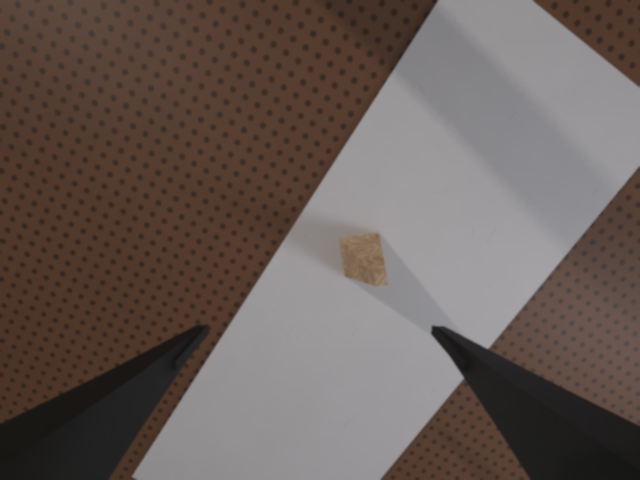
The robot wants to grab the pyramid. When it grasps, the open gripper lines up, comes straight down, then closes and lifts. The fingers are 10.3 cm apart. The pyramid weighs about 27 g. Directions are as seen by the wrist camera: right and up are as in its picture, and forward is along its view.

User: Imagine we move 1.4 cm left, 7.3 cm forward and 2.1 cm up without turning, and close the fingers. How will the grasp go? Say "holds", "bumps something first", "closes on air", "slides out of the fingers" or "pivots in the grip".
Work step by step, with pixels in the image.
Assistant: Open fingertips: (233, 266) and (369, 266)
Their height above the table: 4.6 cm
Way in: a finger hits the pyramid at (381, 276).
Answer: bumps something first

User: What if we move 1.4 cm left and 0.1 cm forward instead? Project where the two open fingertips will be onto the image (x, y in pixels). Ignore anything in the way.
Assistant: (180, 328) and (400, 329)

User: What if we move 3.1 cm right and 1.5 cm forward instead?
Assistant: (281, 318) and (476, 319)

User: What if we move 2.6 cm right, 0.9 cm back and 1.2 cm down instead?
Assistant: (260, 363) and (501, 364)

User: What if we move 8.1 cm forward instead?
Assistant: (255, 292) and (385, 292)

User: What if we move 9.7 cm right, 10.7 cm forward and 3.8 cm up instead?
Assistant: (370, 244) and (485, 244)

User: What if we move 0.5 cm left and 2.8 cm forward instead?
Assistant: (223, 311) and (401, 312)

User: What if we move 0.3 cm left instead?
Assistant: (202, 328) and (423, 329)

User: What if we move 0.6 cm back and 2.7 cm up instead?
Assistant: (203, 271) and (437, 272)
